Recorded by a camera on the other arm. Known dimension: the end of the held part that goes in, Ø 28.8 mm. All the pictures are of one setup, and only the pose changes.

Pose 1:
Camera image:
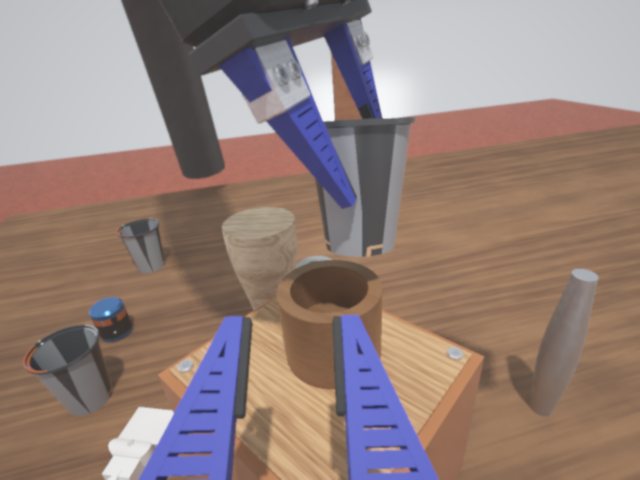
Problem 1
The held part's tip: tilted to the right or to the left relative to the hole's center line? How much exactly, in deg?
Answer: 1 degree left
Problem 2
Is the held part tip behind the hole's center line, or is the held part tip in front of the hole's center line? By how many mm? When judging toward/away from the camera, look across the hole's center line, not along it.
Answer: 10.7 mm behind
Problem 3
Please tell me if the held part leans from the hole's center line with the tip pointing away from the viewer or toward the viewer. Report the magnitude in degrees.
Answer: 11 degrees toward

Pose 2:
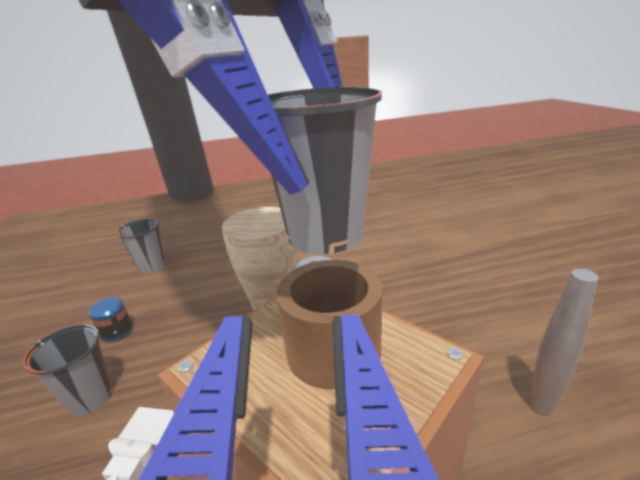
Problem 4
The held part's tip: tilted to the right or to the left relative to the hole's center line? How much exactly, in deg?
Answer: 0 degrees
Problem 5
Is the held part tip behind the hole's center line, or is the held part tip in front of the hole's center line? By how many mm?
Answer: 0.0 mm
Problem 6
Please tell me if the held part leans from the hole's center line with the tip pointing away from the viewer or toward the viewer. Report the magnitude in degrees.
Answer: 0 degrees

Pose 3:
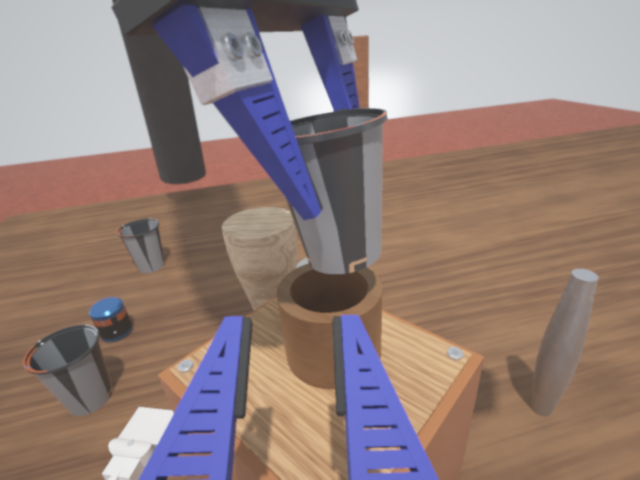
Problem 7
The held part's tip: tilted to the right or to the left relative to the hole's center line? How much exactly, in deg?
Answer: 6 degrees right
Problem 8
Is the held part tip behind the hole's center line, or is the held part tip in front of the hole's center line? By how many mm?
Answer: 1.8 mm in front
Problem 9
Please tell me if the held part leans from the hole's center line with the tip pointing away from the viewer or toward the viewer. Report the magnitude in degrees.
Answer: 2 degrees toward
